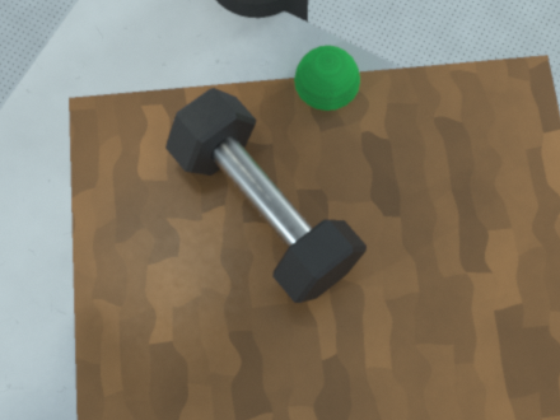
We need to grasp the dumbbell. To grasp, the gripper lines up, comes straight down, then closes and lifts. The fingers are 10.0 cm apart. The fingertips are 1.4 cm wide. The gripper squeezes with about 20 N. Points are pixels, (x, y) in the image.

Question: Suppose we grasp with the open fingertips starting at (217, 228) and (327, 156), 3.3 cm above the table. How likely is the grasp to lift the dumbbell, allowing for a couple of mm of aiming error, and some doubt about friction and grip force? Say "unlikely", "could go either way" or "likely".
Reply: could go either way
